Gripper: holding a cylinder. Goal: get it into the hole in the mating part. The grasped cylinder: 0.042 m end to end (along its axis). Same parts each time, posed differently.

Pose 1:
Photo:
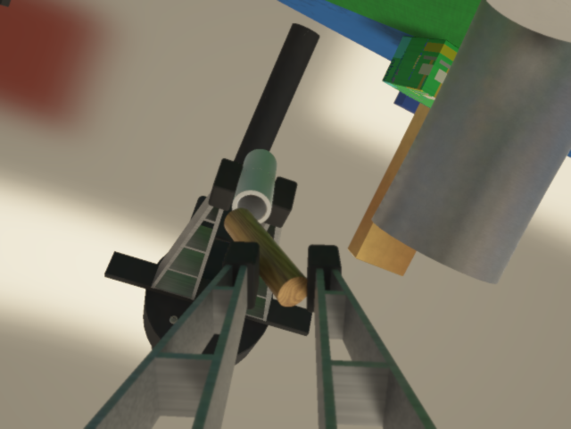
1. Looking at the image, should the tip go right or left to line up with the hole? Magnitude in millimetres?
3.7 mm right
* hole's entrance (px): [251, 208]
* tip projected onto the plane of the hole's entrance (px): [241, 207]

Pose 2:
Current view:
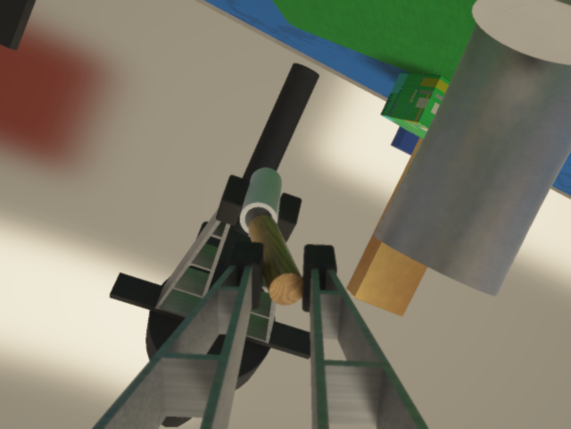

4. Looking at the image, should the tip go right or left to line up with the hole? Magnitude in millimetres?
2.2 mm left
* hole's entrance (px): [258, 219]
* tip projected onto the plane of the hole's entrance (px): [265, 214]

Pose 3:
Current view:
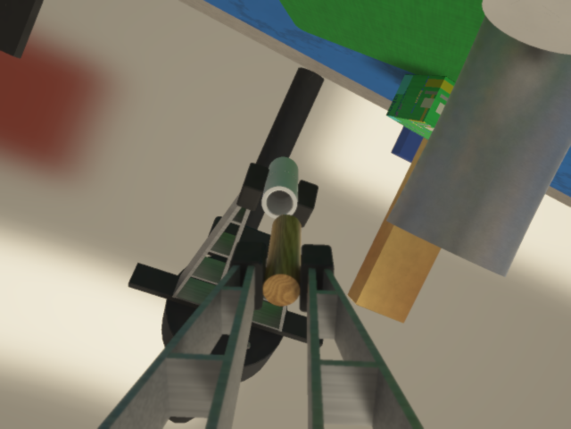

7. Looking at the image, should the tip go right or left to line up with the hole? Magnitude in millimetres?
3.8 mm left
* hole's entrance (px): [279, 203]
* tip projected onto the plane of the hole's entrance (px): [288, 202]

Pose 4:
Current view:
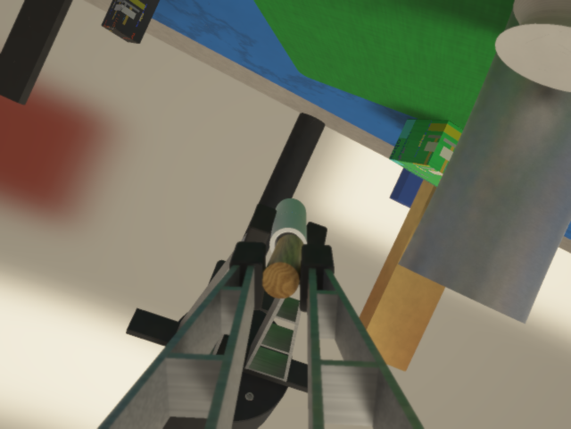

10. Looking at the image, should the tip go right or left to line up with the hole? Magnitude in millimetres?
1.0 mm left
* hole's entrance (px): [288, 245]
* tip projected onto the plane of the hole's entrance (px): [291, 237]

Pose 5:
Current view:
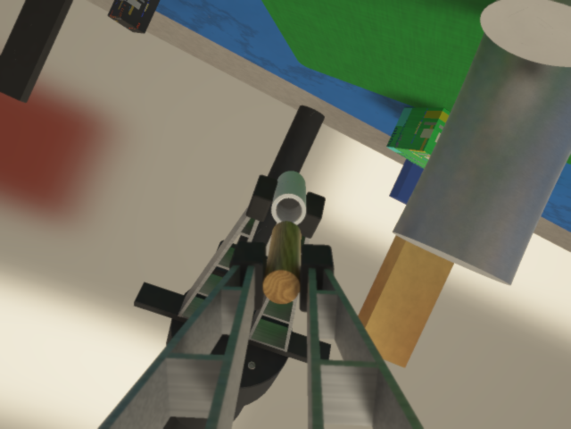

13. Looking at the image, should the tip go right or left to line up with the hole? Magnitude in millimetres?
0.0 mm
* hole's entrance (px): [288, 210]
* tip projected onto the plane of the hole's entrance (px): [288, 210]

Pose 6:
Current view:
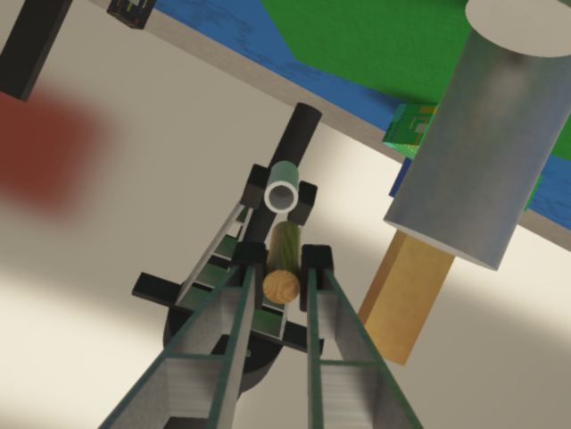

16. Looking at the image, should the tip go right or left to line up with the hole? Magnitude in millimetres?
3.9 mm left
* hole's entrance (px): [281, 197]
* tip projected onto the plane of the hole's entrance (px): [289, 204]

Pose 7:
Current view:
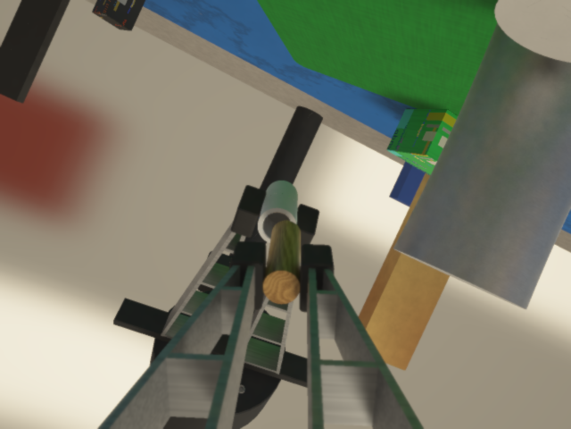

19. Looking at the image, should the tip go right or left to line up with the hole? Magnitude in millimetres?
3.7 mm left
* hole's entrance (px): [277, 226]
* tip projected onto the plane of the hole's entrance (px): [286, 230]

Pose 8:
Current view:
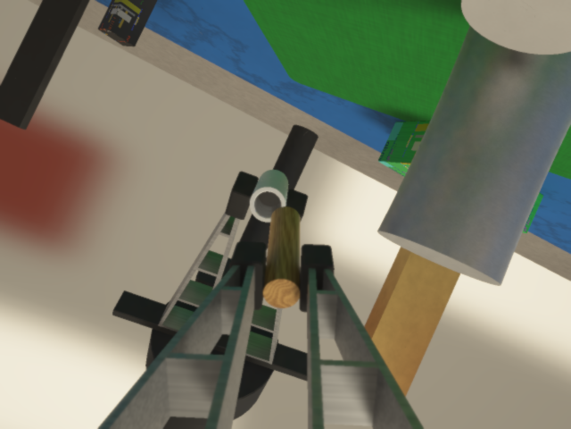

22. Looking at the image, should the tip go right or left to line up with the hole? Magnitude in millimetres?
8.0 mm left
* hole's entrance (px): [267, 204]
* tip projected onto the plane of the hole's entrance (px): [287, 204]
